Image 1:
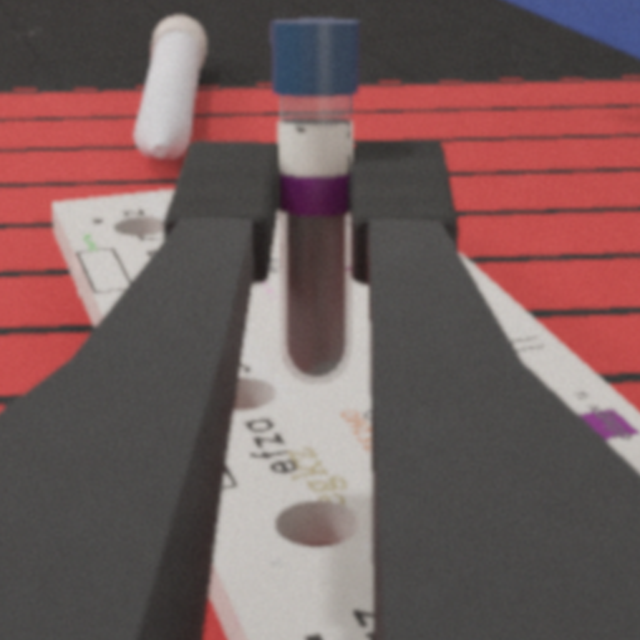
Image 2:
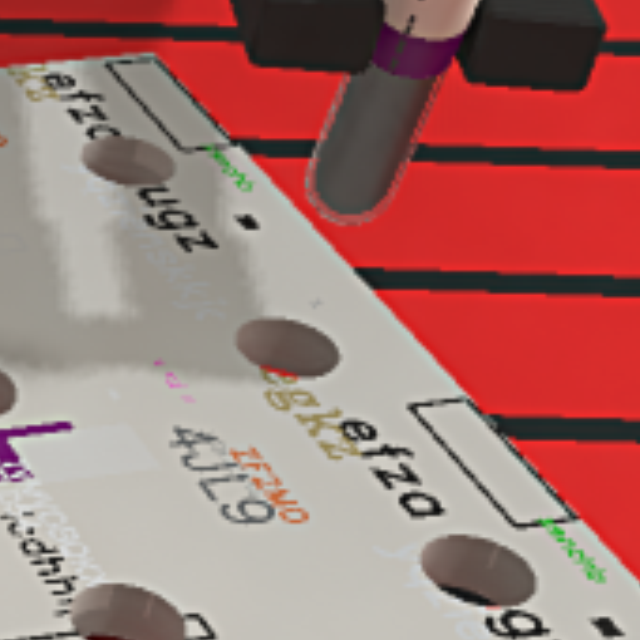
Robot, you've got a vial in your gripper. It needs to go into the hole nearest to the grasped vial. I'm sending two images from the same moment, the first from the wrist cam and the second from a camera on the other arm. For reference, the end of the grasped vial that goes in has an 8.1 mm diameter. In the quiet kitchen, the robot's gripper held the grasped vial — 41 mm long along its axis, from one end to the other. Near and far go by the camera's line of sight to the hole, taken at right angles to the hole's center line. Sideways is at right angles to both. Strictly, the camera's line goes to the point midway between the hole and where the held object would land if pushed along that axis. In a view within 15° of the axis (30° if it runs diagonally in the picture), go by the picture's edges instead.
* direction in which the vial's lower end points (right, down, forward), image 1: [0.00, 0.99, 0.17]

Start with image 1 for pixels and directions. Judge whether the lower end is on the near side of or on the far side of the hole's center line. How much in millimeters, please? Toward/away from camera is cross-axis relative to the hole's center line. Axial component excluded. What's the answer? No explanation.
far side, 2.1 mm

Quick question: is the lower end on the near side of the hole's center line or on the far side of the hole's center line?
far side
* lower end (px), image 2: (338, 211)
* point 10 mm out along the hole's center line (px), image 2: (313, 263)
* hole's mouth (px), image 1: (316, 523)
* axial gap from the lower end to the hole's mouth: 17.2 mm
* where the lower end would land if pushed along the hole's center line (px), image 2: (291, 360)
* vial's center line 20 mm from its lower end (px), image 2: (405, 47)
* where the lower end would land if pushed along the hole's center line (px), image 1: (316, 513)

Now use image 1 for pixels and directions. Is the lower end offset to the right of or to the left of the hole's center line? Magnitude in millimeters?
0.0 mm

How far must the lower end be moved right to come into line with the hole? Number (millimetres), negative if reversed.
0.0
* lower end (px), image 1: (316, 382)
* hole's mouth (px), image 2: (287, 347)
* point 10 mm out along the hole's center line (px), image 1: (316, 447)

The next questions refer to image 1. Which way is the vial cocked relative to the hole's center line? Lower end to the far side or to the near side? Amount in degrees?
near side, 10 degrees

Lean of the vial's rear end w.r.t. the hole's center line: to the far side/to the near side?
far side
